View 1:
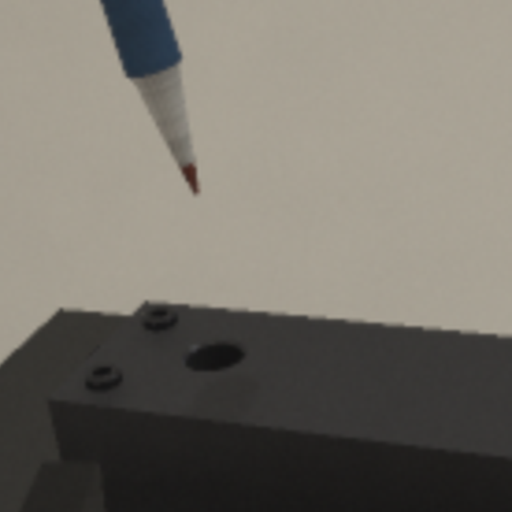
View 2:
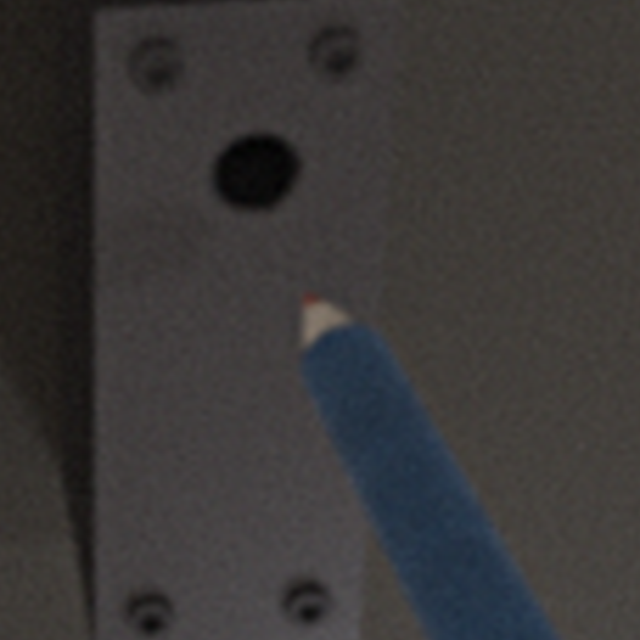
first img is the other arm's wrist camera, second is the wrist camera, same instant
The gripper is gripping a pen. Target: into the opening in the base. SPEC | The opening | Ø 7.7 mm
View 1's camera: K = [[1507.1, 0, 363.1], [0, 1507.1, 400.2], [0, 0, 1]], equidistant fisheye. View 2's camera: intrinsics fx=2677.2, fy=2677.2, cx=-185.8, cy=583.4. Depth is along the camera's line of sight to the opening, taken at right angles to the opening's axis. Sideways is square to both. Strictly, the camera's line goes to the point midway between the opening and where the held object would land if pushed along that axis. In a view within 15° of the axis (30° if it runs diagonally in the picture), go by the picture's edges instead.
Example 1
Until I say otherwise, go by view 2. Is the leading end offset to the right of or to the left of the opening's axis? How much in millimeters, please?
0.7 mm right
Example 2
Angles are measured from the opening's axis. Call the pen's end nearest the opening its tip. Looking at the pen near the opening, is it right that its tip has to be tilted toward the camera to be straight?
Yes
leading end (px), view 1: (196, 193)
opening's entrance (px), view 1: (214, 354)
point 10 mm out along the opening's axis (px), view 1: (203, 286)
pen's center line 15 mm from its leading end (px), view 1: (159, 82)
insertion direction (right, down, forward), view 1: [0.09, 0.85, 0.51]
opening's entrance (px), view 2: (256, 174)
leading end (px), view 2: (310, 298)
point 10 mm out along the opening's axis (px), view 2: (274, 225)
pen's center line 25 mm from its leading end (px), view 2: (365, 402)
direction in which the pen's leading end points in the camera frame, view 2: [0.00, -0.41, 0.91]
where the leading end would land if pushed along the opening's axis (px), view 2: (266, 179)
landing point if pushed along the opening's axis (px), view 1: (221, 351)
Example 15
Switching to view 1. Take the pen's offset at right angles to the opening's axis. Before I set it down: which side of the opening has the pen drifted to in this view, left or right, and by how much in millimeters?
Right, 1.0 millimeters
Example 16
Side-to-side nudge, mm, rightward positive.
-1.0 mm
